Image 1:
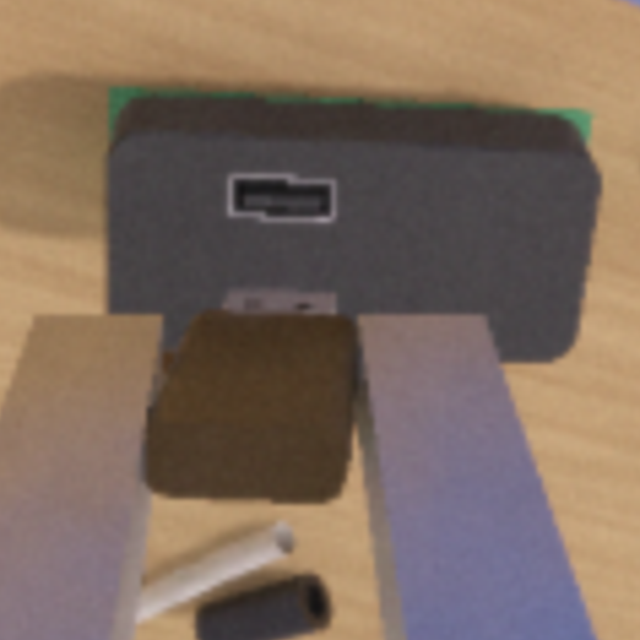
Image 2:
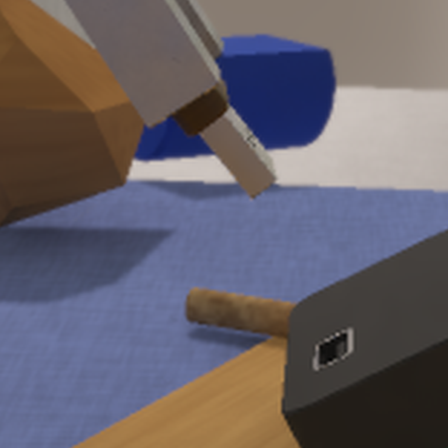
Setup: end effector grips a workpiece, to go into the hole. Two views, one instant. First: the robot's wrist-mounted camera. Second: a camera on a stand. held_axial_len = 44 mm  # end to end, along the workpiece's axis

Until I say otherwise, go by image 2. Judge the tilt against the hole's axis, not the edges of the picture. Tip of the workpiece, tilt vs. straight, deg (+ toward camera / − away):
-4°
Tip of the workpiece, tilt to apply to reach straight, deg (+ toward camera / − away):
4°
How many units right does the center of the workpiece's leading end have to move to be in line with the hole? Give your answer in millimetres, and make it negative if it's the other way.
-2.1
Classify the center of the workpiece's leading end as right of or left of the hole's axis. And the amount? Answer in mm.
2.1 mm right
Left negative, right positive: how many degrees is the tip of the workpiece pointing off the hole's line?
11°
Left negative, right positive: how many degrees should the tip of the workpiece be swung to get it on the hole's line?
-11°
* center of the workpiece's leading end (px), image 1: (282, 310)
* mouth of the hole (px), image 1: (283, 198)
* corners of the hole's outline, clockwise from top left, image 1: (233, 177), (334, 182), (331, 218), (232, 213)
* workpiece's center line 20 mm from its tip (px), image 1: (267, 369)
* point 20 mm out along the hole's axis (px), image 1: (284, 269)
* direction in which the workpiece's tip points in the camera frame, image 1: [0.06, -0.29, 0.96]
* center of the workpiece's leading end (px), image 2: (263, 179)
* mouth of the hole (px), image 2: (333, 349)
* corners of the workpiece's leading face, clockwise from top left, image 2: (248, 179), (273, 159), (278, 180), (251, 200)
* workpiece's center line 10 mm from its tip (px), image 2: (217, 123)
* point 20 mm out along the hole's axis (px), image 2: (268, 223)
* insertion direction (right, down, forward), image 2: [0.45, 0.87, 0.23]
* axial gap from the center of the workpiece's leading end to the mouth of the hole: 25.8 mm
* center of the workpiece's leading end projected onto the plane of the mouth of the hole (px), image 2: (347, 343)
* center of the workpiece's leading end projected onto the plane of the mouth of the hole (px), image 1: (281, 213)
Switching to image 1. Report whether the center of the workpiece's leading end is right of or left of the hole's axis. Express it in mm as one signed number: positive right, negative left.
-0.3
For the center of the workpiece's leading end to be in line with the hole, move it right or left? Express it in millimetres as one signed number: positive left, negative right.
-0.3
